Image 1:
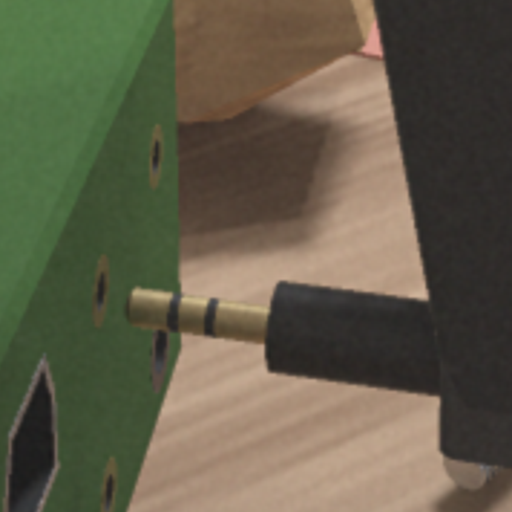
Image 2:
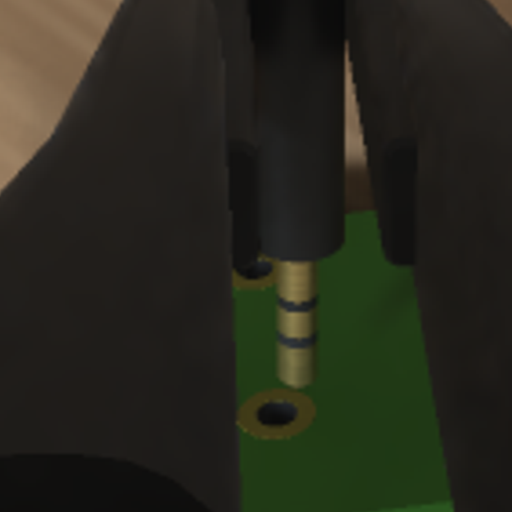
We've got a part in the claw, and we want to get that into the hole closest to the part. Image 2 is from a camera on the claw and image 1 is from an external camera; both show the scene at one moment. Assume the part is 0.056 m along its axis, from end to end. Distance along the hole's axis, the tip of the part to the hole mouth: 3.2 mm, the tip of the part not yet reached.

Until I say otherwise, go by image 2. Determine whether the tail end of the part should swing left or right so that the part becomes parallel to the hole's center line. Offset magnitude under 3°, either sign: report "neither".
left
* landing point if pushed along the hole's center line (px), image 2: (301, 411)
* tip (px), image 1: (129, 306)
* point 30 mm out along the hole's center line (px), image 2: (242, 103)
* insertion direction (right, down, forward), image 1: [-0.98, -0.05, 0.19]
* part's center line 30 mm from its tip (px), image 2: (296, 64)
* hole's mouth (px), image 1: (100, 291)
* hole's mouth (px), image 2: (276, 413)
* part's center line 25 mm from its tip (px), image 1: (395, 343)
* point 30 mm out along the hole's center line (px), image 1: (420, 320)
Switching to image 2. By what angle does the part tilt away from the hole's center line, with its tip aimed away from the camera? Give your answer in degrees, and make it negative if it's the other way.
0
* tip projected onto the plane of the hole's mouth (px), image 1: (95, 303)
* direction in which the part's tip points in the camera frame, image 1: [-0.96, -0.08, 0.28]
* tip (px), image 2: (297, 379)
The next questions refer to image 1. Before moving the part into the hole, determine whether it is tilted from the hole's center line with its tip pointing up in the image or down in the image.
up
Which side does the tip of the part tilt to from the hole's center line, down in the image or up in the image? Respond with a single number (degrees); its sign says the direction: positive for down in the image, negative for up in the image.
-2
